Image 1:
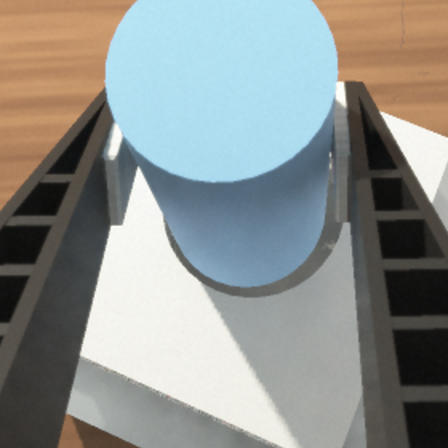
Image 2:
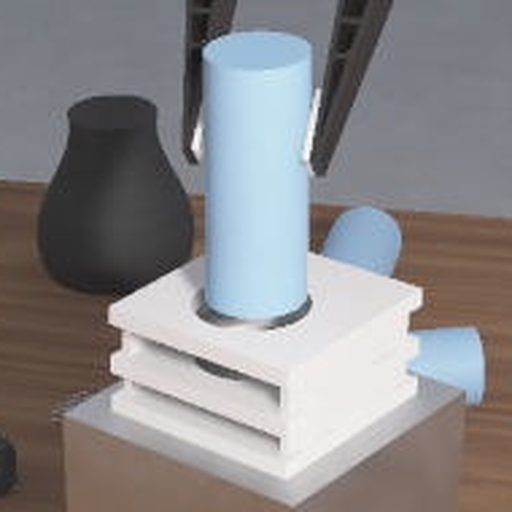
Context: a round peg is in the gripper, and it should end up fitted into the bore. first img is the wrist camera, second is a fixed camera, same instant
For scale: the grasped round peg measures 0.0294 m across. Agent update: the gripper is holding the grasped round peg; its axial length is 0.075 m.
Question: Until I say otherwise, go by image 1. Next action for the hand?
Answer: It's lined up and straight, so push it straight in.
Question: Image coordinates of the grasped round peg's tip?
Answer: [248, 207]
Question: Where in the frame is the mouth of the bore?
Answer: [253, 203]
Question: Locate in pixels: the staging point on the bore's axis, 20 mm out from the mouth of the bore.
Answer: [249, 176]
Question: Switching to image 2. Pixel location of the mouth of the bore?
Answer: [251, 303]
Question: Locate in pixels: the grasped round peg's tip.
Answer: [256, 295]
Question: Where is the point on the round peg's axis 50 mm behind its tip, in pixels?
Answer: [256, 134]
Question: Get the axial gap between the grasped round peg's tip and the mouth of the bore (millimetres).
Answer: 2.1 mm
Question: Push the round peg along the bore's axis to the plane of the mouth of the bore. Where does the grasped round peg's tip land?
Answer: [255, 301]
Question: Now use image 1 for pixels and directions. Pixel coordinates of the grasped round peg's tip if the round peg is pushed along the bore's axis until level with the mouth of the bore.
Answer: [248, 210]
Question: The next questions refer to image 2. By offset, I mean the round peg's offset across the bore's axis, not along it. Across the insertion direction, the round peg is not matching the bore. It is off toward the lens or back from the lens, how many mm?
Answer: Back from the lens, 1.0 mm.
